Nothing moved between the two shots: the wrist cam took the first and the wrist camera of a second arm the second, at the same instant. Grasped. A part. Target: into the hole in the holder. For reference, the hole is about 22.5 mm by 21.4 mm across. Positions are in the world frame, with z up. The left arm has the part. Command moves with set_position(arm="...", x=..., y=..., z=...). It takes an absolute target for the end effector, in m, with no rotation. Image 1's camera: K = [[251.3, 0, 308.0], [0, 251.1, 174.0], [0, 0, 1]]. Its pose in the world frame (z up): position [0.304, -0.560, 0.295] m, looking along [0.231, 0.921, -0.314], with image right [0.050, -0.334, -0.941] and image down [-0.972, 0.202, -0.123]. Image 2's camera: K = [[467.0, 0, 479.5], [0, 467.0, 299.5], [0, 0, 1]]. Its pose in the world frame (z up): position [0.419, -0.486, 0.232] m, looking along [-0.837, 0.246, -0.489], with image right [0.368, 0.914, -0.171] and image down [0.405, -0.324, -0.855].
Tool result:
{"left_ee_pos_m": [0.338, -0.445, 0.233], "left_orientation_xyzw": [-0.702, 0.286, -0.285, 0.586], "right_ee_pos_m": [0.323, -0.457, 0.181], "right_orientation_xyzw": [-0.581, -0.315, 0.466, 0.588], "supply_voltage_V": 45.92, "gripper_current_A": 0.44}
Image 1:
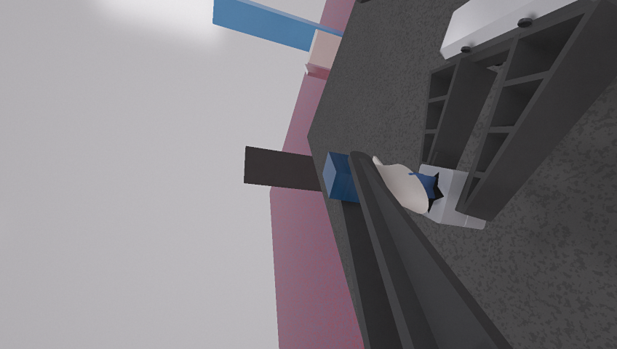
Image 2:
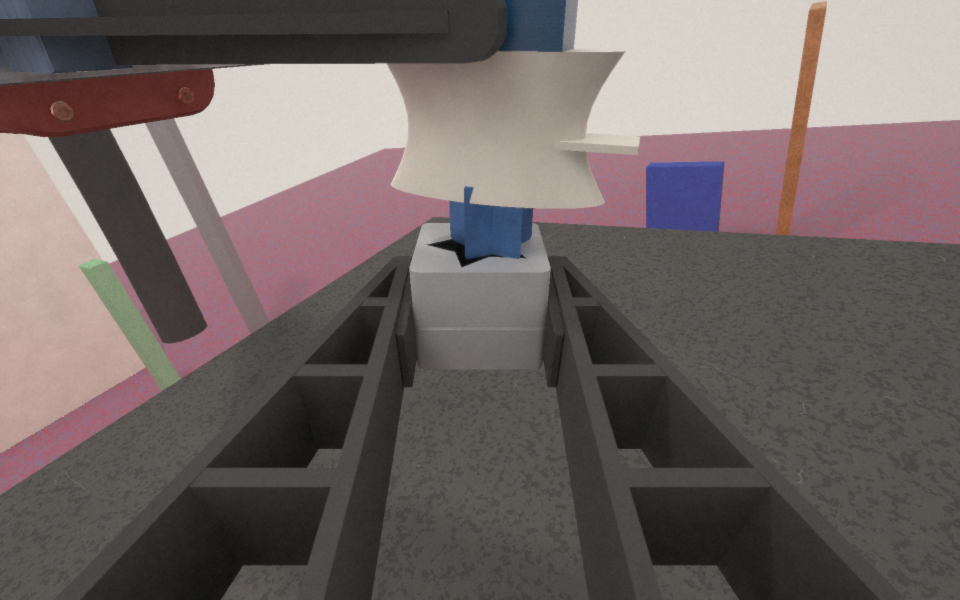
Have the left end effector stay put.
set_position(arm="left", x=0.338, y=-0.445, z=0.233)

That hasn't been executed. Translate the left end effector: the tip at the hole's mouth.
set_position(arm="left", x=0.337, y=-0.447, z=0.233)
